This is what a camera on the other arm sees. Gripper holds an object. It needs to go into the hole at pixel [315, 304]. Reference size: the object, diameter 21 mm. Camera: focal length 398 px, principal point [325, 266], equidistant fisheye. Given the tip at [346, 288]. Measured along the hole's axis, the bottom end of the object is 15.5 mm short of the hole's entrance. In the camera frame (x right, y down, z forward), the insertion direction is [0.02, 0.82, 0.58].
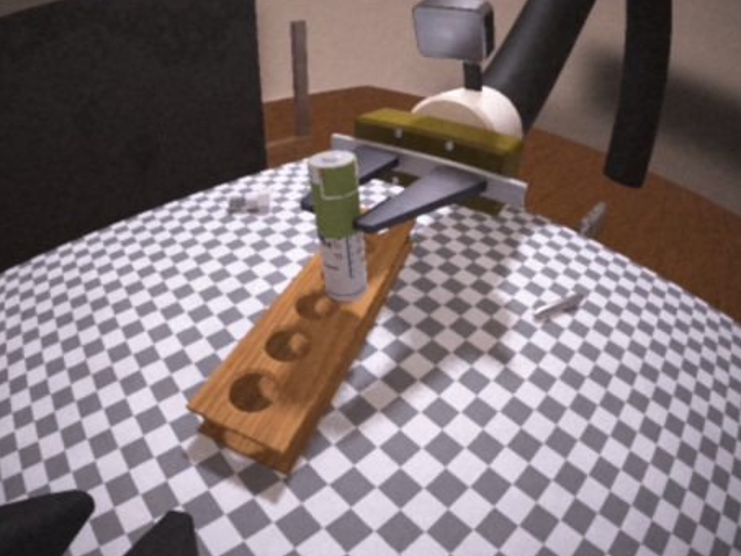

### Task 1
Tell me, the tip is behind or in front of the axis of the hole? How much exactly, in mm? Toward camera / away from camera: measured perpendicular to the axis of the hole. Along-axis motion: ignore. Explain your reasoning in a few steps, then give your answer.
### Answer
Tip at [346, 288], hole at [315, 304]
Gap along the axis ≈ 15.5 mm
Pushed straight in, it lands at [346, 310]
Its miss has a component of 7.2 px toward the viewer
Scale that way ≈ 1.22 px/mm
Offset = 7.2 / 1.22 = 5.9 mm
Final answer: In front, 5.9 mm
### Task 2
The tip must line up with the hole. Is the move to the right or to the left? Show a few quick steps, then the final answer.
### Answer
Tip at [346, 288], hole at [315, 304]
Gap along the axis ≈ 15.5 mm
Pushed straight in, it lands at [346, 310]
Its miss has a component of 30.8 px to the right
Scale that way ≈ 1.85 px/mm
Offset = 30.8 / 1.85 = 16.6 mm
Final answer: Left
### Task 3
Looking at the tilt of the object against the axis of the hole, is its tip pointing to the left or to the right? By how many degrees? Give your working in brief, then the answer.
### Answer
Tip at [346, 288]
50 mm back along its center line: [336, 200]
If it were straight, that would be at [347, 199]
The difference has a component of 11.3 px to the left
At about 2.26 px/mm, that's 11.3 / 2.26 = 5.0 mm
Its top leans asin(5.0 / 50) = 6° that way, so its tip points to the right
Final answer: Right, 6°
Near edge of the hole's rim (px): [314, 318]
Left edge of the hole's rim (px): [294, 304]
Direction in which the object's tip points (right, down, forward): [0.12, 0.81, 0.58]
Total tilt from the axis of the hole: 6°
